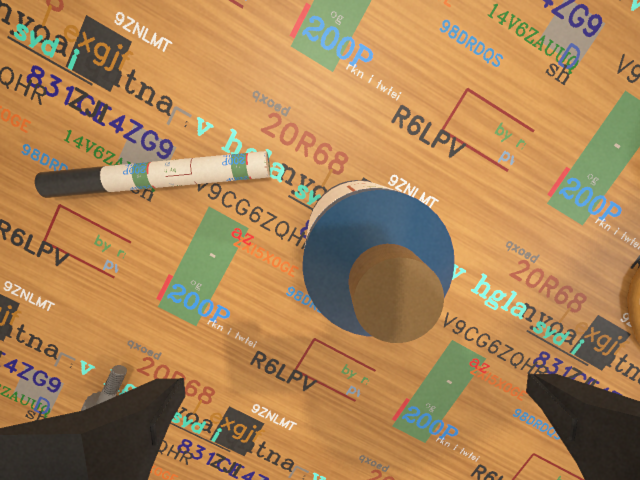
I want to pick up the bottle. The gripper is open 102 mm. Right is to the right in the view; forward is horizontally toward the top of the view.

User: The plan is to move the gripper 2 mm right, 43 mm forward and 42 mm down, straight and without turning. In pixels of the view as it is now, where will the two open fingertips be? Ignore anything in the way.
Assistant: (221, 223) and (484, 220)

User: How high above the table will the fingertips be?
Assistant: 98 mm

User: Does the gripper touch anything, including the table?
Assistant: No.

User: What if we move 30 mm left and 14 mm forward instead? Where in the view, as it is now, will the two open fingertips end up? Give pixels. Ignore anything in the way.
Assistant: (79, 344) and (429, 340)

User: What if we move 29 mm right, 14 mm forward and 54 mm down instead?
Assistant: (293, 283) and (527, 280)
